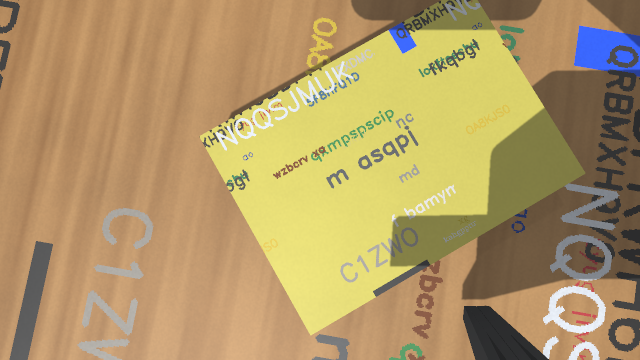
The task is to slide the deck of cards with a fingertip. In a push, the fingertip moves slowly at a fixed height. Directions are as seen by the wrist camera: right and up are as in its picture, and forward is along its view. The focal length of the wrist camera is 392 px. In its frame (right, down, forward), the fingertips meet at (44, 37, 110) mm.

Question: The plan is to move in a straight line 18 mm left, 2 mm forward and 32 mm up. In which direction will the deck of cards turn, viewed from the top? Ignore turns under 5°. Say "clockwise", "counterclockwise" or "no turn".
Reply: no turn

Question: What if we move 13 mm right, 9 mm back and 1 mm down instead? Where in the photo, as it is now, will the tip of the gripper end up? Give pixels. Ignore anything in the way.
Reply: (538, 327)

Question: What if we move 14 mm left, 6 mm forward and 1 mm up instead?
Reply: (420, 301)
